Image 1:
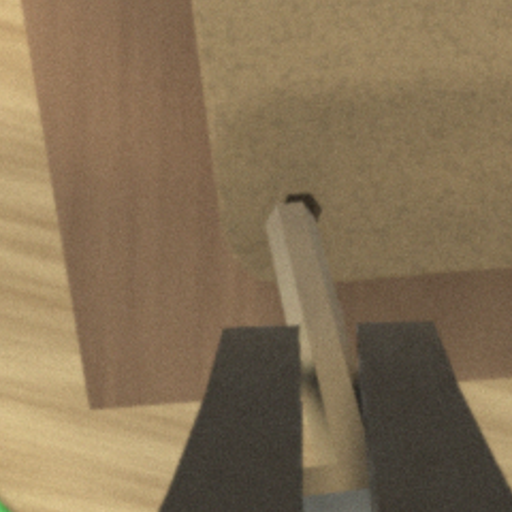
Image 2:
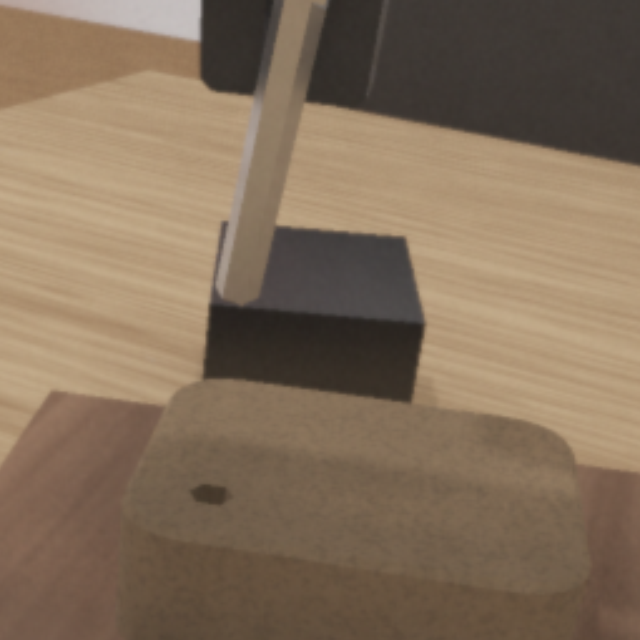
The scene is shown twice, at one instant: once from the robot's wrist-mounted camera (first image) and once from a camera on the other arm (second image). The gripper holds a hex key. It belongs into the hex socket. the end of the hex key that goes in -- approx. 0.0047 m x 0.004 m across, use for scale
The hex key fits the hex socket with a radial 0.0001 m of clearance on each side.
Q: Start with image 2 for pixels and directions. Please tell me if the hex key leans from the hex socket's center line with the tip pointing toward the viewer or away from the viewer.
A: Away
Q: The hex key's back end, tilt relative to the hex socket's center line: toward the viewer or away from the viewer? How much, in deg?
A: 14° toward
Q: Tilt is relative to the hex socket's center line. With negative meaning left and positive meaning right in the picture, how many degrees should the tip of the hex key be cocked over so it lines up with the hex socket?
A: 6°
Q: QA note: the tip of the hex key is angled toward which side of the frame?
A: Left
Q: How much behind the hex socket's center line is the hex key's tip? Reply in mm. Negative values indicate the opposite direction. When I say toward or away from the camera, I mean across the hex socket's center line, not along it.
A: 7
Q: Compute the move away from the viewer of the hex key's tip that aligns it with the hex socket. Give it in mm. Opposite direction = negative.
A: -7
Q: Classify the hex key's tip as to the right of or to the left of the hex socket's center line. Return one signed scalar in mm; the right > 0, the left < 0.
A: 1
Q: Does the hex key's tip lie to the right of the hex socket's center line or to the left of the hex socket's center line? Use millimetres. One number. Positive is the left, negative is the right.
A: -1
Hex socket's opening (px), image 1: [300, 211]
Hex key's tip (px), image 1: [289, 219]
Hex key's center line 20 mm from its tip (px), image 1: [326, 368]
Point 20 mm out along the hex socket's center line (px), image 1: [301, 291]
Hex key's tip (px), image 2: [236, 293]
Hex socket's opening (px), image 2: [211, 494]
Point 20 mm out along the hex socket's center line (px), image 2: [228, 316]
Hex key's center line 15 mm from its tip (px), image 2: [265, 160]
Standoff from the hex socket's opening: 20 mm
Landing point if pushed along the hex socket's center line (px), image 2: [219, 464]
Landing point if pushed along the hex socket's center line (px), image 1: [291, 150]
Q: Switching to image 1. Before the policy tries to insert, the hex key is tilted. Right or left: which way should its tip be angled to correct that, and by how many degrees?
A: Right, 9 degrees
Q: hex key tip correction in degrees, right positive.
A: 9
